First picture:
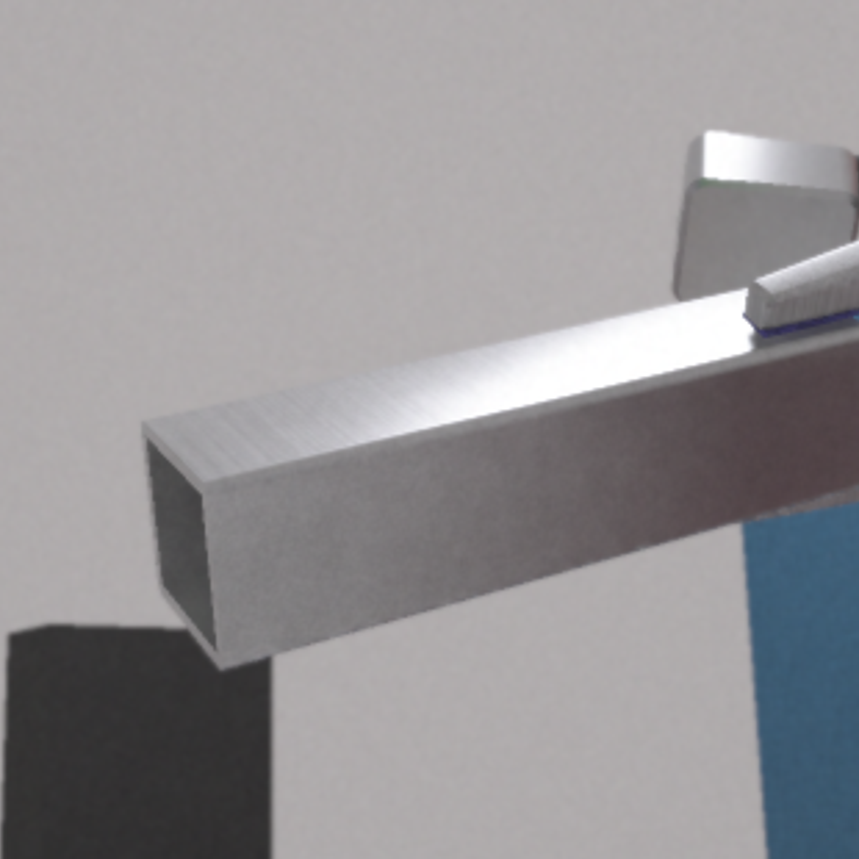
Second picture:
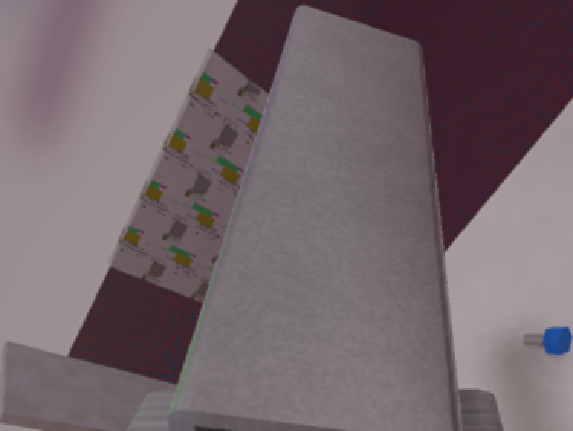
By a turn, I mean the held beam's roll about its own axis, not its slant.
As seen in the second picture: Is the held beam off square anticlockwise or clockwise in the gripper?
Clockwise
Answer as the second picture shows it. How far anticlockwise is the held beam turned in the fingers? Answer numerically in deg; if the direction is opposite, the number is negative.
-15
